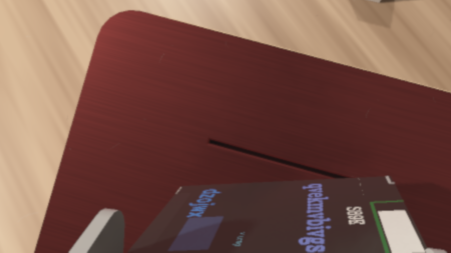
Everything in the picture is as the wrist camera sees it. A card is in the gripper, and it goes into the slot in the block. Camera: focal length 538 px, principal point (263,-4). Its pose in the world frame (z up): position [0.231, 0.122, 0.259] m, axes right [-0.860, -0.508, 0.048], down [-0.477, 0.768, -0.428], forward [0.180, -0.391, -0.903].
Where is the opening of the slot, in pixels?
(301,167)
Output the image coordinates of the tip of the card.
(284,182)
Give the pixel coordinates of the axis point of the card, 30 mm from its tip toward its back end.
(276,225)
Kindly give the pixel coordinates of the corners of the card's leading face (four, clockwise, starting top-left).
(187,185), (385,176), (385,179), (187,189)
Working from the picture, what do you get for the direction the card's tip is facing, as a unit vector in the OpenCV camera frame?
[0.09, 0.05, 0.99]
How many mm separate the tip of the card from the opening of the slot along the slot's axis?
Unclear from nearly end-on: about 0 to 15 mm. A side view would settle it.
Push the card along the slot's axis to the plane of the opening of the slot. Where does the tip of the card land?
(284,172)
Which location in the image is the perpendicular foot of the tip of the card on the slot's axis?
(303,177)
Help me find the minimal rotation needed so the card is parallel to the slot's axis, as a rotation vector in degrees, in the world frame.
[4, -1, 1]
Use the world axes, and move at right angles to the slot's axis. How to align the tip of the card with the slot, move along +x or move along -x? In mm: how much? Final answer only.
-x, 3.4 mm
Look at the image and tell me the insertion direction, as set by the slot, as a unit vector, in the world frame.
[0.09, -0.33, -0.94]
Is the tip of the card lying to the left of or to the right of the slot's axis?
left
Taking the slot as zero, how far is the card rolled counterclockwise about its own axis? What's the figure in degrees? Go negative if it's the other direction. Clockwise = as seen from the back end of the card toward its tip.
+19
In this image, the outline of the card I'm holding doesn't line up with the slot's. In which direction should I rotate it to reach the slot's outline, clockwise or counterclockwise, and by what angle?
Clockwise, 19°.
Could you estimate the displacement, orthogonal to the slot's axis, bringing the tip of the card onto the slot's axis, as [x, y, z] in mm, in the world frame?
[-3.4, -3.5, 0.9]
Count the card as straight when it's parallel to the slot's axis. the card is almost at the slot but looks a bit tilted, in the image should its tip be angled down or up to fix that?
its tip should be angled down.
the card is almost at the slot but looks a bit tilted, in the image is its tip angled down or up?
its tip is angled up.
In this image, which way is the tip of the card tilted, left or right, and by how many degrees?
Right, 3 degrees
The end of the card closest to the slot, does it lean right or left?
It leans right.
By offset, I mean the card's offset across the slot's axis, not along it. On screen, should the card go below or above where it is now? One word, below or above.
above
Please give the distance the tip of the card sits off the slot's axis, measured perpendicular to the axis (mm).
5.0 mm
